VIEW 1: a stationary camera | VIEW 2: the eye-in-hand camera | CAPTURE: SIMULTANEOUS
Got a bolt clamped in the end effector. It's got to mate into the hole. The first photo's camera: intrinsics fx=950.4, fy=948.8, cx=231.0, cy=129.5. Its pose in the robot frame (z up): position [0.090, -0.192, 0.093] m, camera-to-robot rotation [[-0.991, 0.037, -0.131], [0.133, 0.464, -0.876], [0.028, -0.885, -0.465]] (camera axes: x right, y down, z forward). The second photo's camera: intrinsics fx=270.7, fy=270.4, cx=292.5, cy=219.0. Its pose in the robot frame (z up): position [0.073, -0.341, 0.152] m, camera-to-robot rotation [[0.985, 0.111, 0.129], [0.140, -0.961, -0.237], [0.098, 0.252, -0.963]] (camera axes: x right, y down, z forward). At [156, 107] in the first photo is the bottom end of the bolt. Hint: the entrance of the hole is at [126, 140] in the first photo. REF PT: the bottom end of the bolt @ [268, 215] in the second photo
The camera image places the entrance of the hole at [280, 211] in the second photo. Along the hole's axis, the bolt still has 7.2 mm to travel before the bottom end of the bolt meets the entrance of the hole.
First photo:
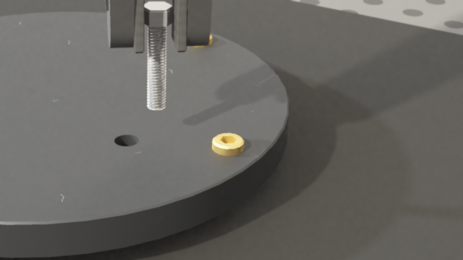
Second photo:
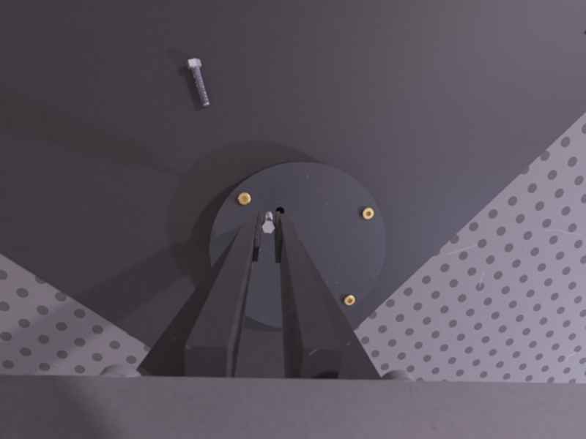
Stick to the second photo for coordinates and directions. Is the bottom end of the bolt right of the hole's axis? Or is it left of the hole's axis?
left
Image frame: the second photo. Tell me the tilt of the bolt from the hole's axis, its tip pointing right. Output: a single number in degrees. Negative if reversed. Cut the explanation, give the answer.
1
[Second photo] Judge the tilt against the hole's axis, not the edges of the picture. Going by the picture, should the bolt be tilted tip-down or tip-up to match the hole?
tip-down
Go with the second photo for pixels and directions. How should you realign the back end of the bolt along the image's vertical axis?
Tilt it up
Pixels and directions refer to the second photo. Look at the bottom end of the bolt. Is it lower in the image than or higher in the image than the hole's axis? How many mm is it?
0 mm
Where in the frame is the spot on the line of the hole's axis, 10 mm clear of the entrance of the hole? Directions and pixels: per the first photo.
[125, 99]
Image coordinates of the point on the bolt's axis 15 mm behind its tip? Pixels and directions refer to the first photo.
[157, 41]
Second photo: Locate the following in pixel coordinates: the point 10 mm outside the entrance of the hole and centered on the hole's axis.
[280, 215]
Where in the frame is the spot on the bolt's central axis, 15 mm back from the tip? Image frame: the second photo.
[268, 222]
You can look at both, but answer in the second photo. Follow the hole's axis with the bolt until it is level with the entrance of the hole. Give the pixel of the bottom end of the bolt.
[268, 212]
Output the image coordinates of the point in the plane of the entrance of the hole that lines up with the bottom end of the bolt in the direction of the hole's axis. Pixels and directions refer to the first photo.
[156, 136]
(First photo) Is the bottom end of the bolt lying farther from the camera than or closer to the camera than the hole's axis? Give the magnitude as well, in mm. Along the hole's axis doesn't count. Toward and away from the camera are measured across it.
2 mm farther
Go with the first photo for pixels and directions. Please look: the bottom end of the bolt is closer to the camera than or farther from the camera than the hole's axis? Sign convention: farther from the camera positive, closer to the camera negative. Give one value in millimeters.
2
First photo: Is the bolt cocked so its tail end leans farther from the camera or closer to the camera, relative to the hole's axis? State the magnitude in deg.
2° farther
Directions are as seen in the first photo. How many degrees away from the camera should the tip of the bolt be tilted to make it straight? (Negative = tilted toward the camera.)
2°
